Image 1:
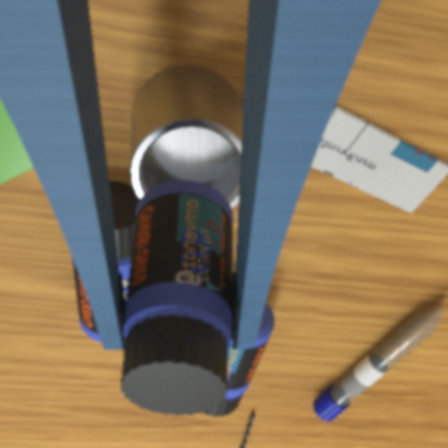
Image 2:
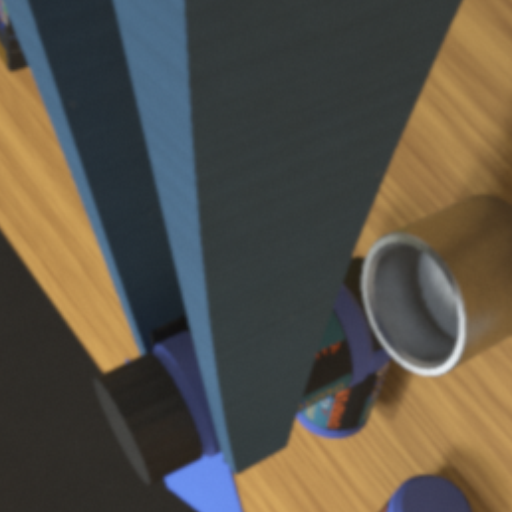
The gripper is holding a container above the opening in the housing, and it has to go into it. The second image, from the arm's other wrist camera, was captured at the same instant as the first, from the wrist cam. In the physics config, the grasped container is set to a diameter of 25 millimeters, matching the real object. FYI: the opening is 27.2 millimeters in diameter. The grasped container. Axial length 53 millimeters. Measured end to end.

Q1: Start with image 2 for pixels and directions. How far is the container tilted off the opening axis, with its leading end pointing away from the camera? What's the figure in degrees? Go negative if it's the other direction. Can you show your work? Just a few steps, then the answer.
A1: If it were straight, the container would be seen about 57° from end-on
It's seen about 66° from end-on
Its back end leans 66 - 57 = 9° farther from the camera, so its leading end points closer to the camera
Answer: -9
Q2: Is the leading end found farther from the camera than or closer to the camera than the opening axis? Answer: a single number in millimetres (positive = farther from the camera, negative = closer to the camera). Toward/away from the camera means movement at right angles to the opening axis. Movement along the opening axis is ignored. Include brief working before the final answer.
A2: Image 2: leading end at [343, 323], opening at [410, 307]
Image 1: leading end at [185, 211], opening at [191, 175]
Let g be the gap along the axis, d the offset away from image 2's camera, and s the offset downward in image 2
s ≈ -3.4 mm
In image 2 it looks 13.8 mm out along the axis: 0.79 g + 0.61 d + 0.01 s = 13.8
In image 1 it looks -2.3 mm across the axis (right is positive): -0.63 d + 0.78 s = -2.3
Solving: g = 17.9 mm, d = -0.6 mm
Answer: -0.6
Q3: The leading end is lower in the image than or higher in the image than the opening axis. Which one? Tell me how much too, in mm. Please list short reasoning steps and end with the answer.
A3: Leading end at [343, 323], opening at [410, 307]
Gap along the axis ≈ 17.8 mm
Pushed straight in, it lands at [405, 293]
Its miss has a component of 15.4 px up in the image
Scale that way ≈ 4.55 px/mm
Offset = 15.4 / 4.55 = 3.4 mm
Answer: 3.4 mm higher
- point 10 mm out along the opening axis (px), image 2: [376, 325]
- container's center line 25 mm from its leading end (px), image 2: [243, 373]
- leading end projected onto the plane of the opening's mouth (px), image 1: [182, 168]
